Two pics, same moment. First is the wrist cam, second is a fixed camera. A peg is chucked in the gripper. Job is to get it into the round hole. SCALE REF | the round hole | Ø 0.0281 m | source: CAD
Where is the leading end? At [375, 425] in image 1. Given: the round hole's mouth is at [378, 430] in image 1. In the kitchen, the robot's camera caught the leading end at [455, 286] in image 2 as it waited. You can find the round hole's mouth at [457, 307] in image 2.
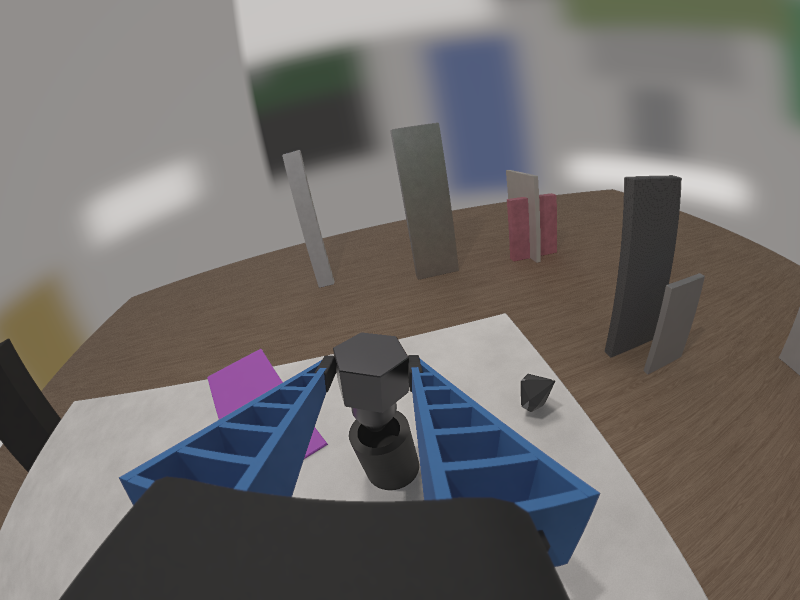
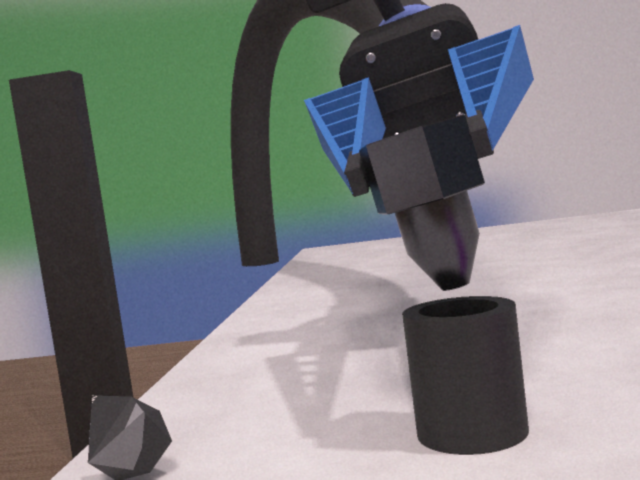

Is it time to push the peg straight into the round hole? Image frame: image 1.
No. Tilt the peg's top 10° left, pivoting on its leading end. Move the peg 1 mm right and 2 mm away from the camera. Then guide it straight in.
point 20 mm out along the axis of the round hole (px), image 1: [370, 409]
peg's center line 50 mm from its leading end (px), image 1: [370, 363]
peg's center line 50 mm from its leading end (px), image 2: [415, 151]
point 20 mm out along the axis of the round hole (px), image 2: [451, 252]
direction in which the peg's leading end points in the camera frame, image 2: [0.30, 0.95, 0.07]
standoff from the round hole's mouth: 7 mm
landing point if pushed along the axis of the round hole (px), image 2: [458, 306]
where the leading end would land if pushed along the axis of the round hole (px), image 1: [378, 433]
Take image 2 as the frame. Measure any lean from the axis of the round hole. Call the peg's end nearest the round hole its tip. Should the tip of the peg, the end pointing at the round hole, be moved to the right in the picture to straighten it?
No
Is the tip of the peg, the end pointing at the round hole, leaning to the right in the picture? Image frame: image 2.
Yes
